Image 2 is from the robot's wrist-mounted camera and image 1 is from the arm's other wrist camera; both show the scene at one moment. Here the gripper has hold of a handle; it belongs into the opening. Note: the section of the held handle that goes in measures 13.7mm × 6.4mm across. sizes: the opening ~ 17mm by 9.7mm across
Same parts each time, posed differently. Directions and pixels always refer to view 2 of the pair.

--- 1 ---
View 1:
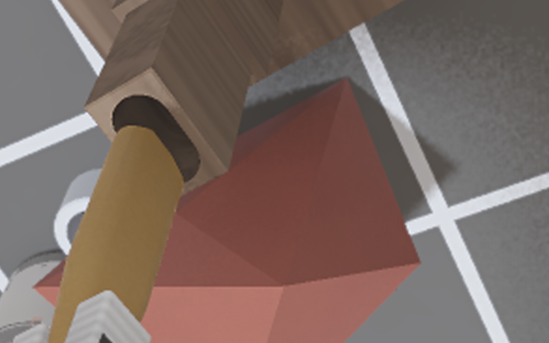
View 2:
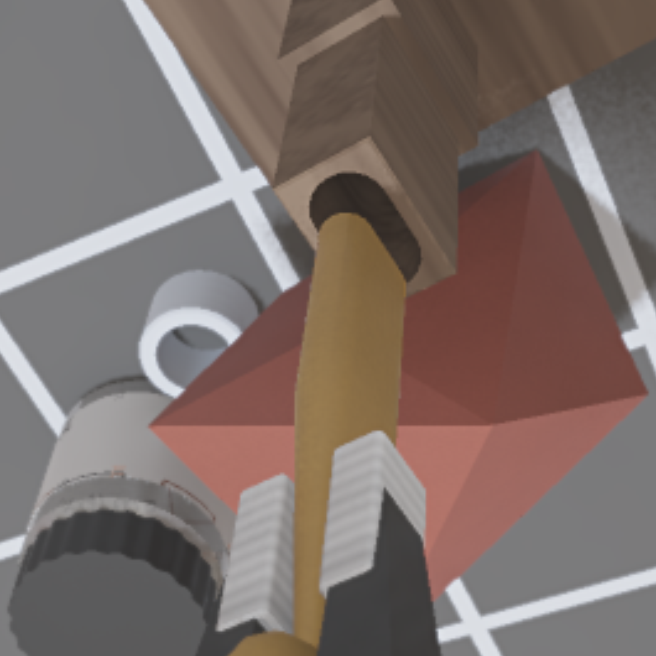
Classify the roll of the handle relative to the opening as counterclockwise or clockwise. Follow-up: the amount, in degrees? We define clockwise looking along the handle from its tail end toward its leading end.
0.0°

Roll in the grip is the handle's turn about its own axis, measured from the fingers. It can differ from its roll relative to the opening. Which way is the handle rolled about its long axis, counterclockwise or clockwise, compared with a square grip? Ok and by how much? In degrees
0.0°

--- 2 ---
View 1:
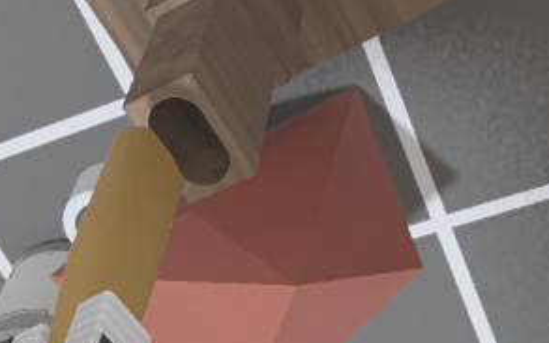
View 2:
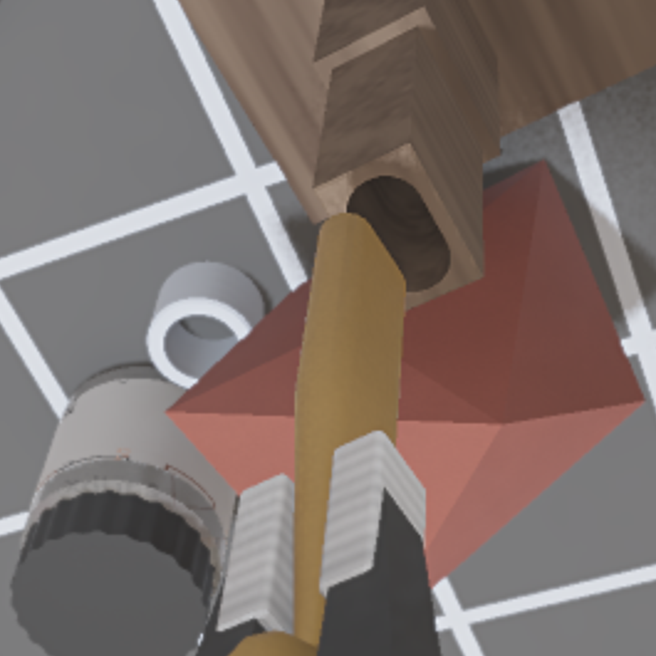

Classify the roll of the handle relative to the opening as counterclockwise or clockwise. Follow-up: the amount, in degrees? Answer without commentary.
counterclockwise, 2.9°

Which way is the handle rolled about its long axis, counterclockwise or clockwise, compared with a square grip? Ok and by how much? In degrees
0.0°

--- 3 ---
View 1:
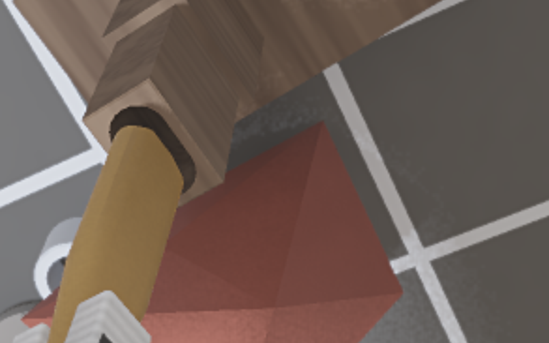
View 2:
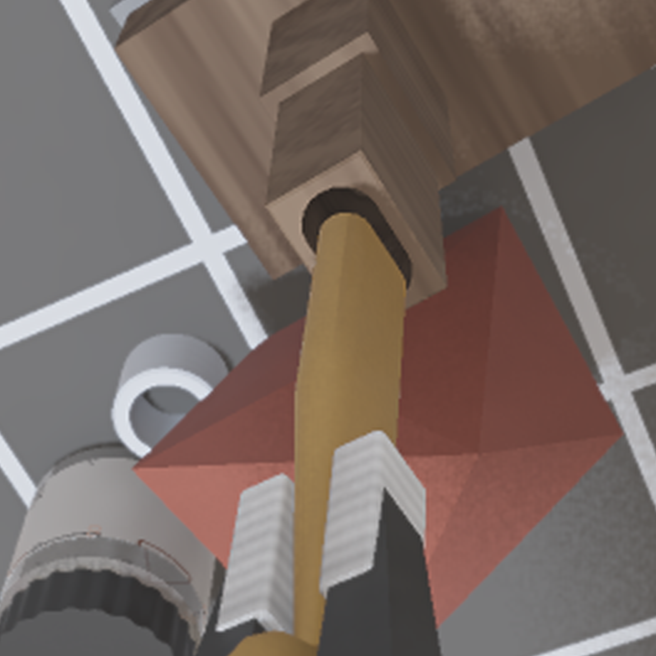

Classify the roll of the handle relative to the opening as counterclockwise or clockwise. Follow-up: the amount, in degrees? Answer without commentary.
0.0°

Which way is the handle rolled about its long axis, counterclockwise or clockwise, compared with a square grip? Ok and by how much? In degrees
0.0°

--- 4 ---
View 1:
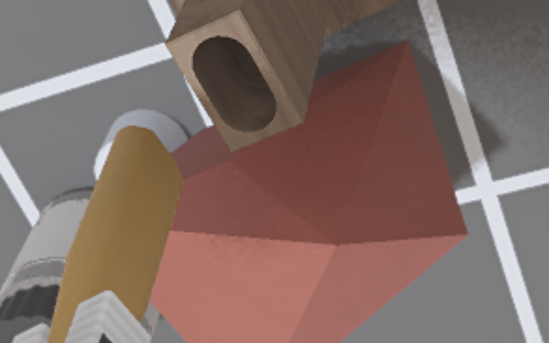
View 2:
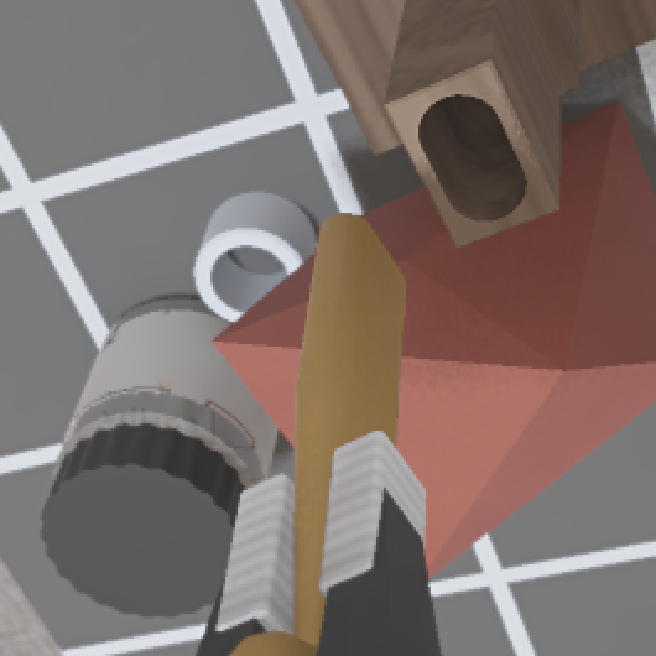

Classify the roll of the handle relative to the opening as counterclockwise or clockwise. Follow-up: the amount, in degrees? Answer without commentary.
counterclockwise, 4.8°

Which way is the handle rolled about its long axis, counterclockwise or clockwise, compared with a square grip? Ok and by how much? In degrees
0.0°

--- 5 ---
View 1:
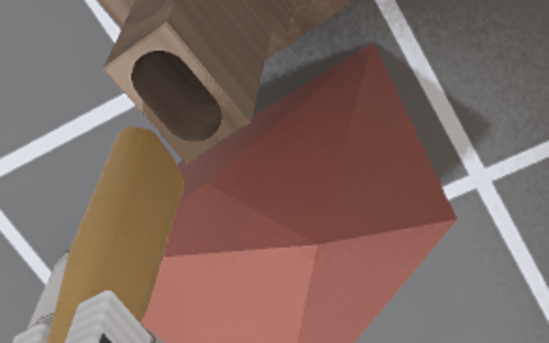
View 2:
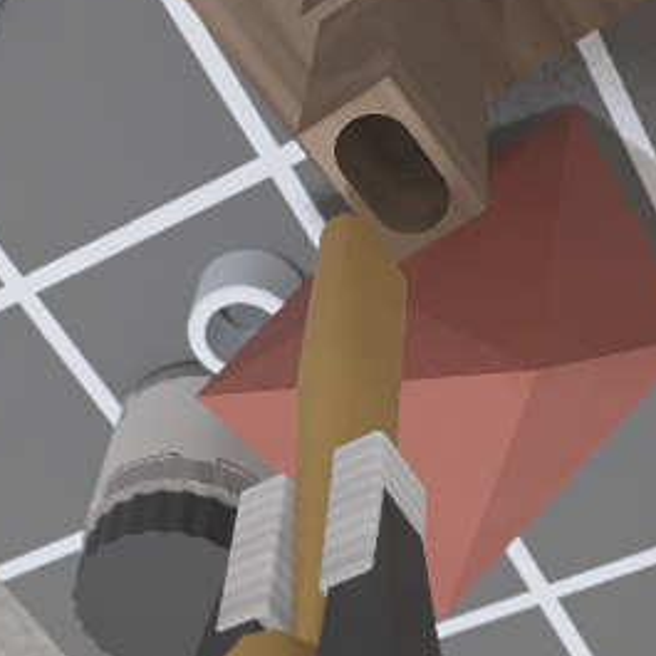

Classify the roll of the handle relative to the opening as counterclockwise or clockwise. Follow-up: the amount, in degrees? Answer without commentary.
clockwise, 4.5°

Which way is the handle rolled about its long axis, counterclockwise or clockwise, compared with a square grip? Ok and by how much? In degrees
0.0°

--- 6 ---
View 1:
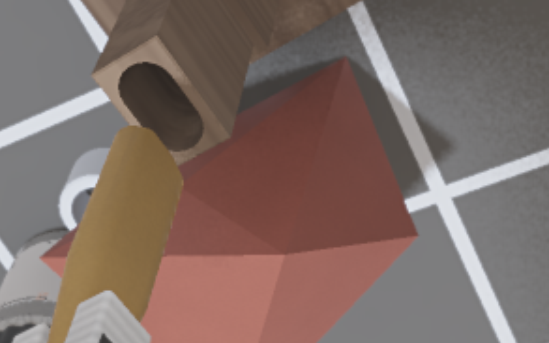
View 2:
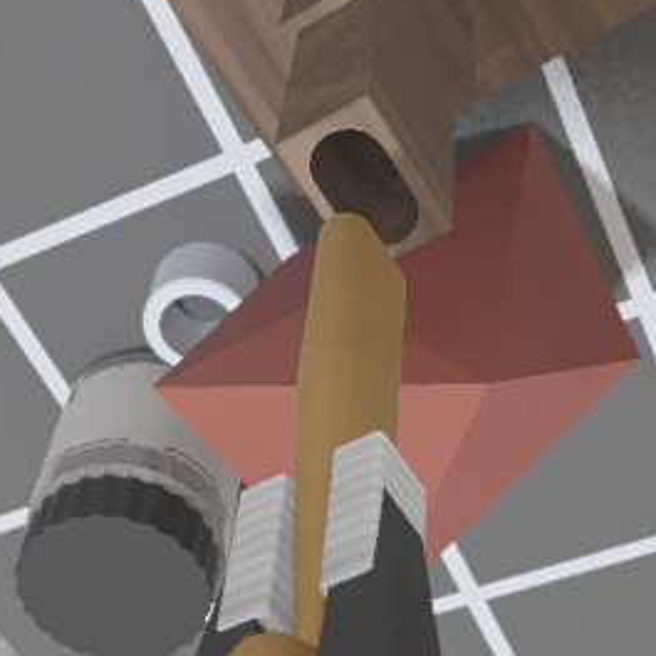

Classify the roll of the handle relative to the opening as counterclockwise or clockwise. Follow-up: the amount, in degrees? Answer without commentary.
0.0°

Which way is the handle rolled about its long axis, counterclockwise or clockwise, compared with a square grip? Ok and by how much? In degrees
0.0°
